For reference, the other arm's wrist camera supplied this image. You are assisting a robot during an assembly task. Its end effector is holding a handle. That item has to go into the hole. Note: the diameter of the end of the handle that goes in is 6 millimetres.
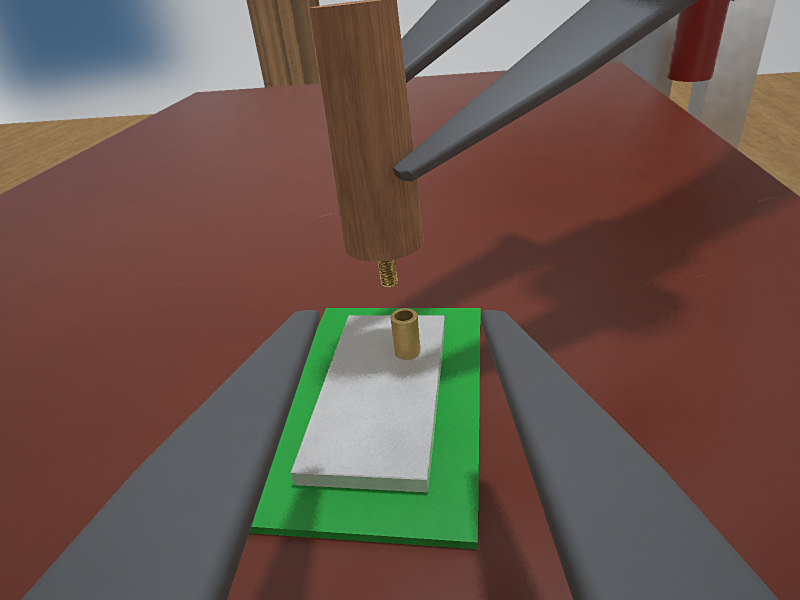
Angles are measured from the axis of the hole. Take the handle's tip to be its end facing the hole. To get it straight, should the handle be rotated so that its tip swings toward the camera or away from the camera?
Away from the camera
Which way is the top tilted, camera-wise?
Away from the camera.
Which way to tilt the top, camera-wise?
Toward the camera.
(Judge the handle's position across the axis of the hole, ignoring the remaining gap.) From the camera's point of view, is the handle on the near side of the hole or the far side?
The far side.
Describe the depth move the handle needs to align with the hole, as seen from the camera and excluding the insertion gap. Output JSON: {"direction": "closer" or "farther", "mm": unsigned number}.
{"direction": "closer", "mm": 5}
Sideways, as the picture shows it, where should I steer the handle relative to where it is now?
Further right
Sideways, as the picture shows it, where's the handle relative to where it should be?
Too far left
